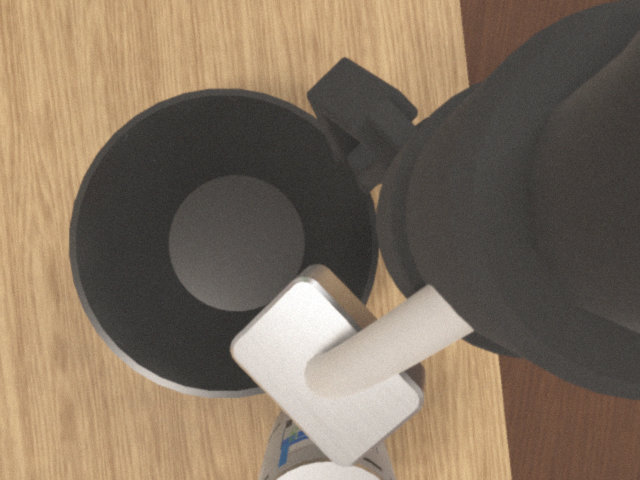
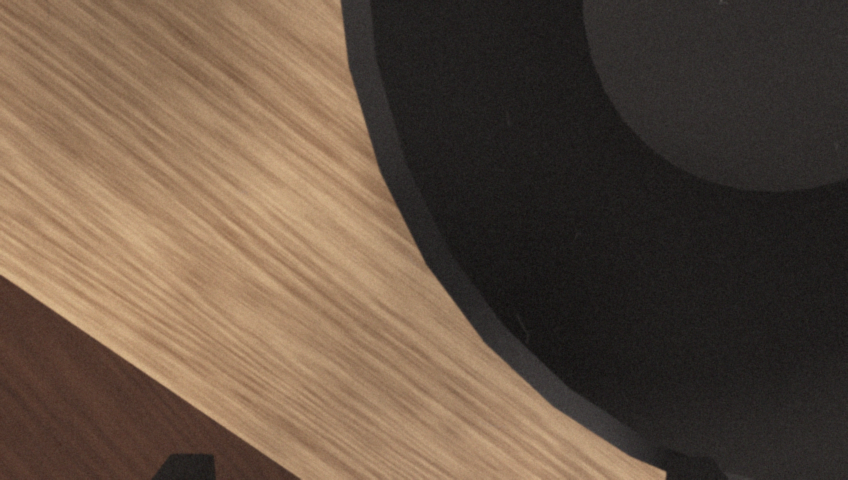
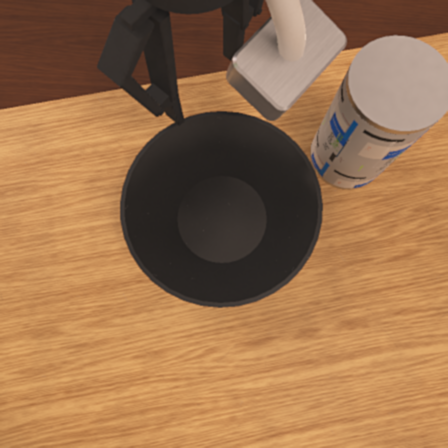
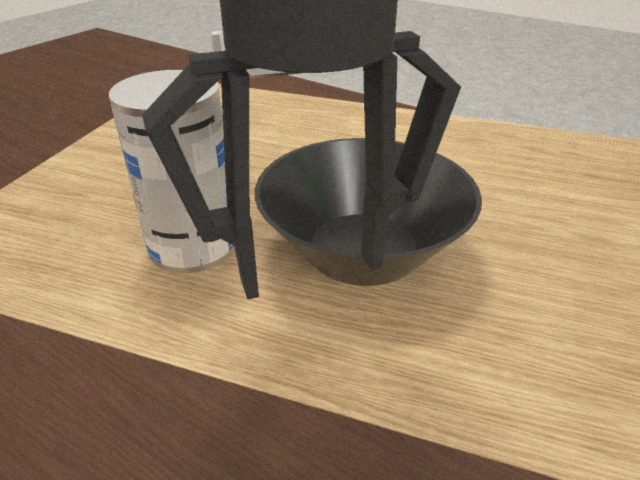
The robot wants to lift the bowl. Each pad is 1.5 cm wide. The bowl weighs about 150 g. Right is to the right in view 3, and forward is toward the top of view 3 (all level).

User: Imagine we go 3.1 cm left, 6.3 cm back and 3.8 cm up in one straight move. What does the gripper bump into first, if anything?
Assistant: Nothing
